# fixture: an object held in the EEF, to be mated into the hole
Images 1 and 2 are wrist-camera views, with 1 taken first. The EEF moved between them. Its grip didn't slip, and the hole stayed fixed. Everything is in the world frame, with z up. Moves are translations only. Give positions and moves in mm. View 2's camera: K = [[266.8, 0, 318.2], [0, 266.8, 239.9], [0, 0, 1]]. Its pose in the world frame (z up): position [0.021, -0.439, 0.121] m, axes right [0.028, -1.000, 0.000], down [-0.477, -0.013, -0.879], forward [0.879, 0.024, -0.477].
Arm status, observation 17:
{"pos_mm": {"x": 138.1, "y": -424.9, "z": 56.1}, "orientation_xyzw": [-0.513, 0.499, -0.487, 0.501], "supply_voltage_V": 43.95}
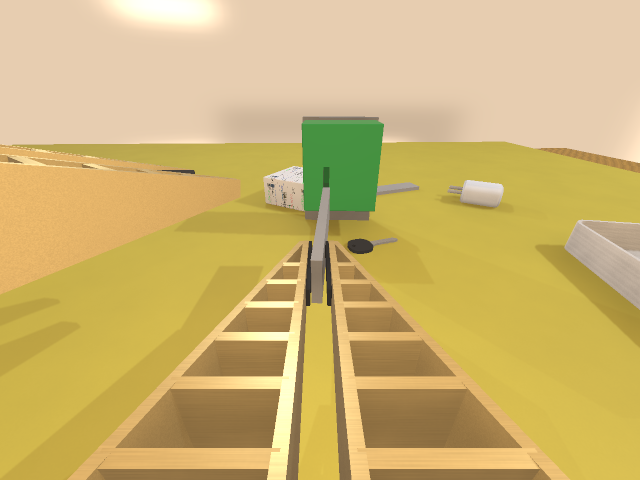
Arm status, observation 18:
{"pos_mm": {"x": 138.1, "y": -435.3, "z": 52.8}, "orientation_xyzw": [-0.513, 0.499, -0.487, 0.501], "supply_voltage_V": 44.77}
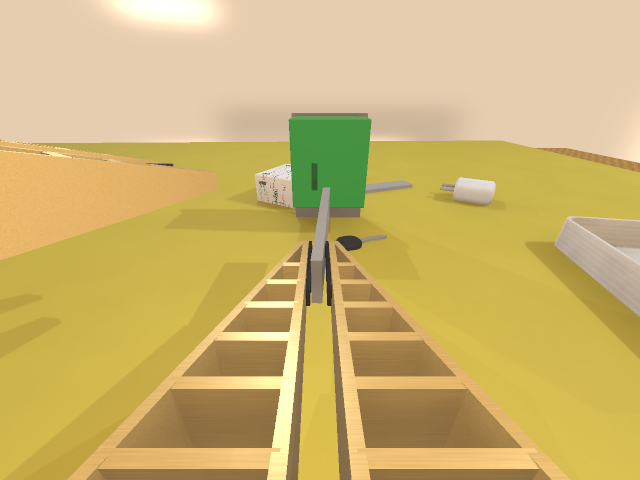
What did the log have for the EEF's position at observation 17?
{"x": 138.1, "y": -424.9, "z": 56.1}
